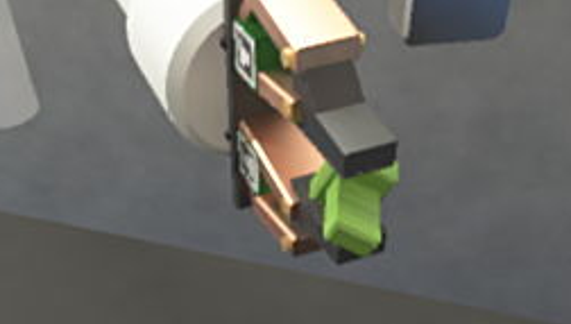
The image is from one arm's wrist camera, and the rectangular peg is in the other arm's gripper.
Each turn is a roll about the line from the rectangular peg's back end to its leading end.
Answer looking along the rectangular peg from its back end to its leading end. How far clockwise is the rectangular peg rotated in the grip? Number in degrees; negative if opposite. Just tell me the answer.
-27
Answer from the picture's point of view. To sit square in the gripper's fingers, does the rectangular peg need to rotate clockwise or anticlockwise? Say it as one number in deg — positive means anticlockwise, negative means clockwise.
27
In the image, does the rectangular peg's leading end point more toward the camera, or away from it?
toward
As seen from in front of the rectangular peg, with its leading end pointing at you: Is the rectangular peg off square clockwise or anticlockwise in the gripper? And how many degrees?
27° clockwise
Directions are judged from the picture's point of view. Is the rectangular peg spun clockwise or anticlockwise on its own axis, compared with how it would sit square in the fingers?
clockwise
